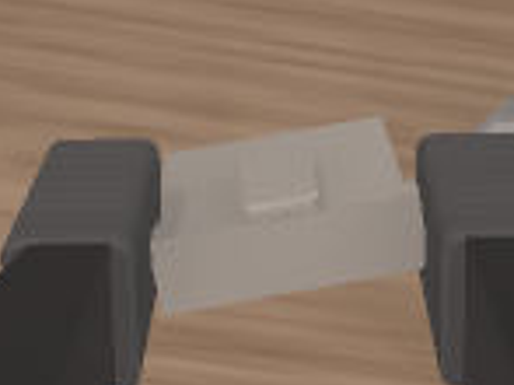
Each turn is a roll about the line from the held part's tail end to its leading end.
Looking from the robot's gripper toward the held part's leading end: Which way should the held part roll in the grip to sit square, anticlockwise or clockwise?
clockwise
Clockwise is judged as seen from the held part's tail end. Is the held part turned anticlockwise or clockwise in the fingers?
anticlockwise
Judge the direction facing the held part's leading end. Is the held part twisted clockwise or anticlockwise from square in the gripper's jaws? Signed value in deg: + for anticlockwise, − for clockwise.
-8
